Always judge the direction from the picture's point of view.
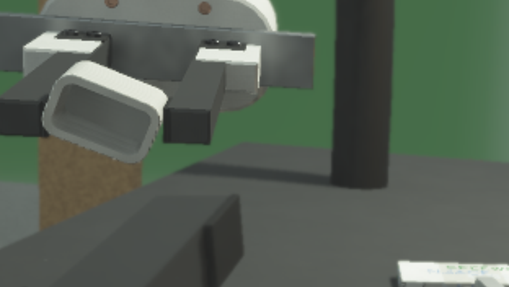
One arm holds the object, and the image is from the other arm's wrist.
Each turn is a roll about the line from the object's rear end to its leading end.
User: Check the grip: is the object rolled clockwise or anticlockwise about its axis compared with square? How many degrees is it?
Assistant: clockwise, 20°
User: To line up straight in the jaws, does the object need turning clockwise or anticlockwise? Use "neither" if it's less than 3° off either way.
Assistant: anticlockwise
